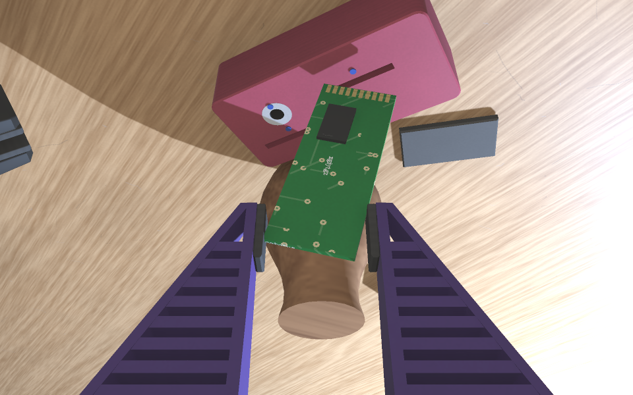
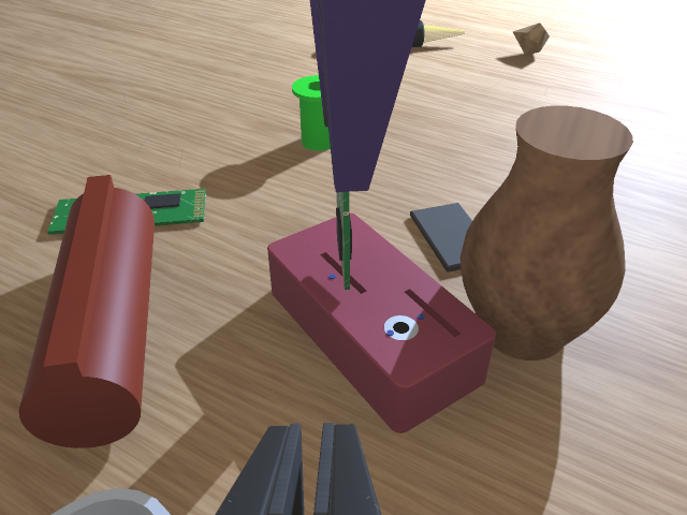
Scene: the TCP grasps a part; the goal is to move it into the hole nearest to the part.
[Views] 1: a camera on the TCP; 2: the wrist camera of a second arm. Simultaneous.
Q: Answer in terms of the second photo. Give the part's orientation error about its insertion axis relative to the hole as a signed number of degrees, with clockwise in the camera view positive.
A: 28.8°

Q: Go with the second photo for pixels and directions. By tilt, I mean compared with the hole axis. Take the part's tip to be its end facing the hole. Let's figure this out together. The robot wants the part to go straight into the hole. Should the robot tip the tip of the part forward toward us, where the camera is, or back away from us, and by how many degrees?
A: Forward toward us, 14.6 degrees.
